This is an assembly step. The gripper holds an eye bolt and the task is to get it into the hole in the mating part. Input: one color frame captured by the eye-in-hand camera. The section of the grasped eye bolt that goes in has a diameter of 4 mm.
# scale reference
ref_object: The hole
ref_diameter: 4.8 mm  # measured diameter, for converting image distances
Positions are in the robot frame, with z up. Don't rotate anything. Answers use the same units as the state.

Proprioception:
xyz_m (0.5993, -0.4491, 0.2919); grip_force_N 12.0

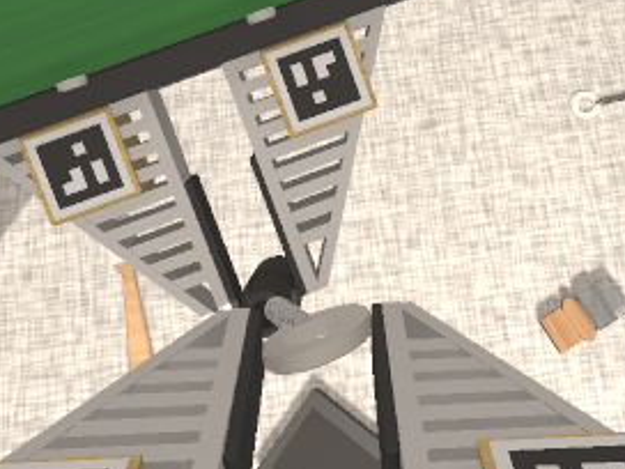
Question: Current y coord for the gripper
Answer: -0.4491 m
